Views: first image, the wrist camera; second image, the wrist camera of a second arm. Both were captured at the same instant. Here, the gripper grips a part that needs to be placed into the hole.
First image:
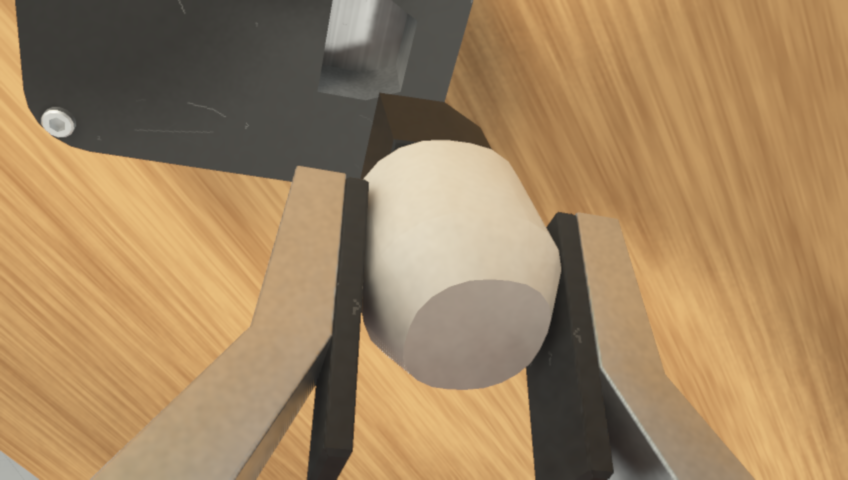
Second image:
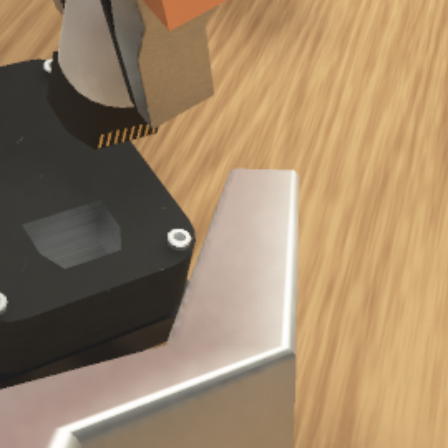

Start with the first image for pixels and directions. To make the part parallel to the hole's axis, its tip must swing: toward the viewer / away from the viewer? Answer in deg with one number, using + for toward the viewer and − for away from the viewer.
-1
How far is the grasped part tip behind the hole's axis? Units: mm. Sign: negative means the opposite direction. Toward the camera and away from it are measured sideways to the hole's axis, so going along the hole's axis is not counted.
0.8
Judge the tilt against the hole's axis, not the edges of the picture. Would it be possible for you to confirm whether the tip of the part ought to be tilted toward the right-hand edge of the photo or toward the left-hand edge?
It ought to be tilted toward the right-hand edge.
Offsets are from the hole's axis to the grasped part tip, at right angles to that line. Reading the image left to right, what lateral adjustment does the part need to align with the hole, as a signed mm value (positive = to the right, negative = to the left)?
-4.9 mm
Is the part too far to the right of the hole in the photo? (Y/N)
Y
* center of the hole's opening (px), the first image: (367, 49)
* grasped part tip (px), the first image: (416, 163)
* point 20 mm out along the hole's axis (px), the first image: (372, 101)
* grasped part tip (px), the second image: (108, 115)
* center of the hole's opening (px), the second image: (77, 235)
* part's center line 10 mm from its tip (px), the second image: (116, 75)
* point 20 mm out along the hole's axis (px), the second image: (84, 167)
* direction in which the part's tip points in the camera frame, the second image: [-0.25, 0.59, 0.77]
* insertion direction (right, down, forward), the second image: [-0.19, 0.64, 0.74]
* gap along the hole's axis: 37.6 mm
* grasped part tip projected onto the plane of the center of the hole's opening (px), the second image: (91, 250)
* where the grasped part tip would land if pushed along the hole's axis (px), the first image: (396, 50)
